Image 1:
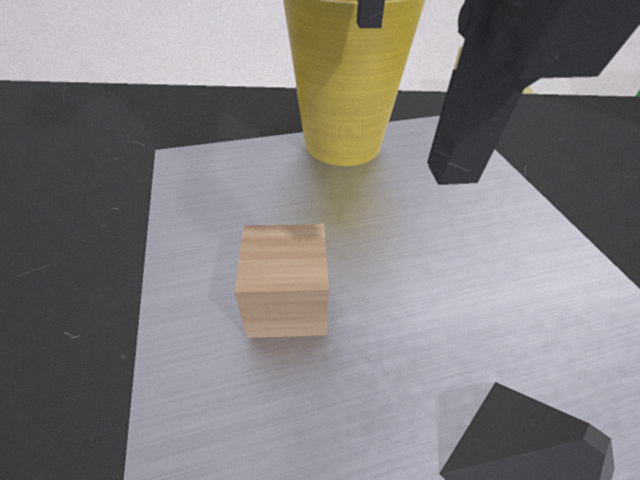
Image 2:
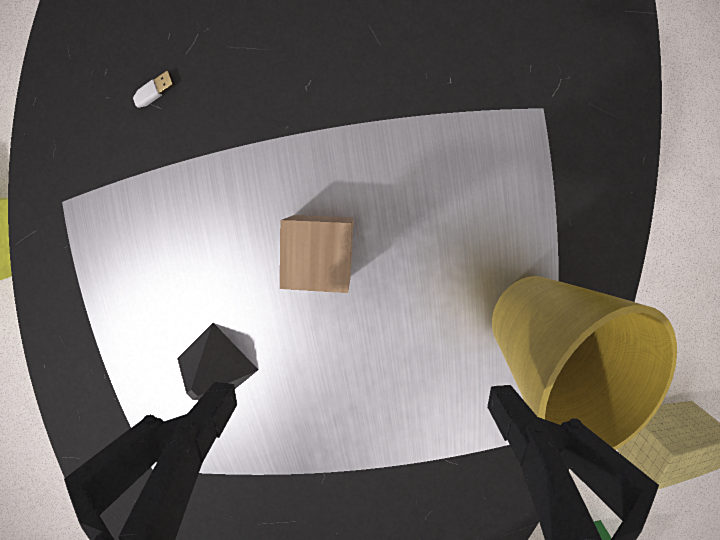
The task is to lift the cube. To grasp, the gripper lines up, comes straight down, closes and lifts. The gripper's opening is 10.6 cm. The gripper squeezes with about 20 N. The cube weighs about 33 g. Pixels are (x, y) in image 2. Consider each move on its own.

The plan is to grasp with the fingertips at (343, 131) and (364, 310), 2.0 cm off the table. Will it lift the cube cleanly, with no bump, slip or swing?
No.

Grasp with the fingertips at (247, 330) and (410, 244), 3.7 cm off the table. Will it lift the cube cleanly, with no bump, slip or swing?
No.

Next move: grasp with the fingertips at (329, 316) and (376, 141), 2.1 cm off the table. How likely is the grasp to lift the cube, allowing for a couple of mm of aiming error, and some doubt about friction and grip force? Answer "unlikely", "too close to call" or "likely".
unlikely

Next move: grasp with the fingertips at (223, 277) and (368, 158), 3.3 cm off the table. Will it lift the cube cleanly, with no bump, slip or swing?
No

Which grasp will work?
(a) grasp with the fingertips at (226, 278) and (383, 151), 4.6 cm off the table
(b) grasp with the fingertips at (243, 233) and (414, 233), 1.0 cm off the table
(b)
